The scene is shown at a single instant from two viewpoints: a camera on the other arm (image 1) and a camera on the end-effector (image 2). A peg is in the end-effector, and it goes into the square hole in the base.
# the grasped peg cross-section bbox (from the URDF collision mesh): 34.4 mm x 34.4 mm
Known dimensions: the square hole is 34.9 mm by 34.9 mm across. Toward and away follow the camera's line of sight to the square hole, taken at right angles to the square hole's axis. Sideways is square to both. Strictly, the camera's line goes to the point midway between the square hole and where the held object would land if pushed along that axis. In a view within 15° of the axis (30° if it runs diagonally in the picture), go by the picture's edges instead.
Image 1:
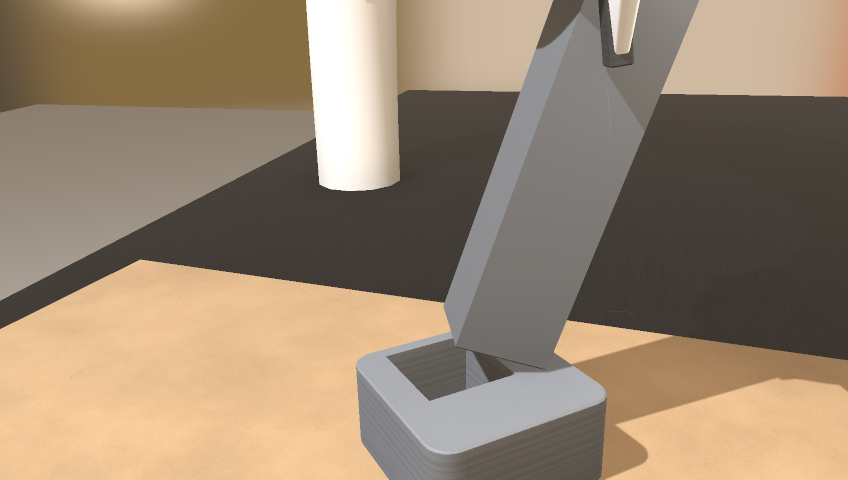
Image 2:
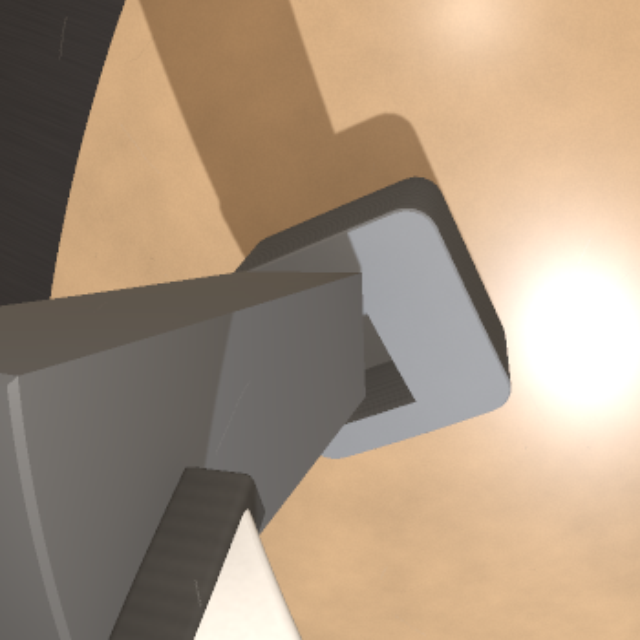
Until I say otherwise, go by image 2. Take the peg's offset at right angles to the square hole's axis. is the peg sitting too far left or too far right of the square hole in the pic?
too far left

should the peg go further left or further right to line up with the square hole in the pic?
further right

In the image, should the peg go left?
No

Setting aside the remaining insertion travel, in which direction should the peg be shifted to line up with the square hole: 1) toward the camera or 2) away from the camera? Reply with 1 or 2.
2

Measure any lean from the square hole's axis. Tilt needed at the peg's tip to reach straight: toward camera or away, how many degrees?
Toward, 17°

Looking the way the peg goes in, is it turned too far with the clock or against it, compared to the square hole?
With it

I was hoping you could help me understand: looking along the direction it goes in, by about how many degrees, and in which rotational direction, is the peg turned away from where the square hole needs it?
22° clockwise

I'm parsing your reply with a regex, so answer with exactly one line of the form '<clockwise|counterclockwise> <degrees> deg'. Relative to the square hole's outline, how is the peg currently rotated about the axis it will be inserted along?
clockwise 22 deg

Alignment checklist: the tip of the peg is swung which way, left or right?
right

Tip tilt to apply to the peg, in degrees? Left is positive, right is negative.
+10°
